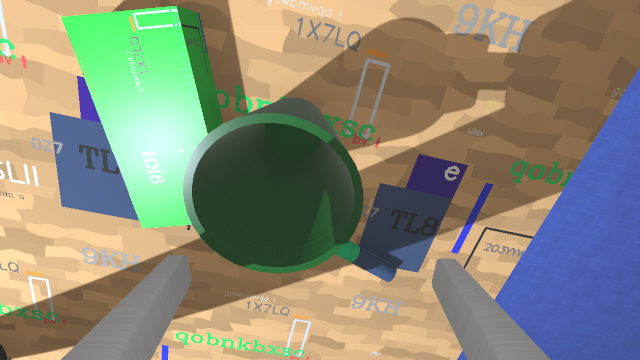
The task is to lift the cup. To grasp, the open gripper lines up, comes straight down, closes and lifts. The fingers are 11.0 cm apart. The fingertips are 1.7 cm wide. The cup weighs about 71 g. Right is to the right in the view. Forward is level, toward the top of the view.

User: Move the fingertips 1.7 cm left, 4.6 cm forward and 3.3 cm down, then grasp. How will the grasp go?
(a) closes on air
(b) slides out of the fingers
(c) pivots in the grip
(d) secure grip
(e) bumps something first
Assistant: d

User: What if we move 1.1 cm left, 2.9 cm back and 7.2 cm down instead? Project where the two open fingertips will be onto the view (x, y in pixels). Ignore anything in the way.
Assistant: [221, 232] and [376, 234]

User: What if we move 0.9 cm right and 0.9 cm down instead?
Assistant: [215, 254] and [444, 257]

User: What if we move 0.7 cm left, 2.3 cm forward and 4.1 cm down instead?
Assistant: [200, 183] and [401, 187]

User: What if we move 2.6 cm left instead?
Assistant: [131, 268] and [377, 271]
